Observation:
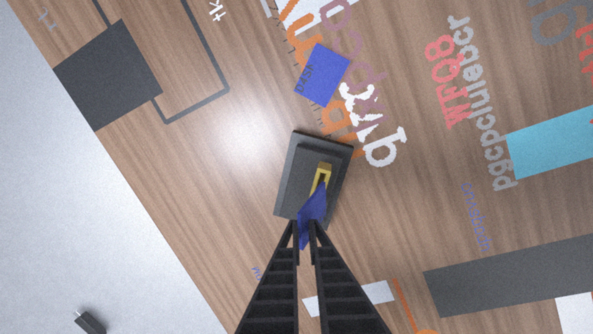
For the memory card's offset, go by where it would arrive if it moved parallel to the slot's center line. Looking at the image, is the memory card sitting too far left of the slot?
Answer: No

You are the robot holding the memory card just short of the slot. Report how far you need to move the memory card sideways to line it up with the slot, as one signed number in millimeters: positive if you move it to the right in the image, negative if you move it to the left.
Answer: -4 mm

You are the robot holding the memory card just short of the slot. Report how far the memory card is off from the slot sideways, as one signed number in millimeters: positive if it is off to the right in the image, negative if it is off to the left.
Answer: +4 mm

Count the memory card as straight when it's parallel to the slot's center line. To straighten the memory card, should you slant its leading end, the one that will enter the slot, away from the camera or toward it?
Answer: away

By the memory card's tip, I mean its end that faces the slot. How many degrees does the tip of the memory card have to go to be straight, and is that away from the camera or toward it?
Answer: 13°, away from the camera

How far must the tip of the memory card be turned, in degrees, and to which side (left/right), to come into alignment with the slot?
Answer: 17 degrees, left

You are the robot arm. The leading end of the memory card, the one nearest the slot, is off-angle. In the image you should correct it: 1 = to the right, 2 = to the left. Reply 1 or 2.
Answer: 2

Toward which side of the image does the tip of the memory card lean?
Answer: Right

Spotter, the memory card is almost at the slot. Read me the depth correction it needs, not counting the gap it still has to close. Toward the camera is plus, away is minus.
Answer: +2 mm

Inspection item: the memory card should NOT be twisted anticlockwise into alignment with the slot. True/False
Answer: True

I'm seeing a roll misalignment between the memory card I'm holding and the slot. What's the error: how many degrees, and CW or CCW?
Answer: 14° CCW
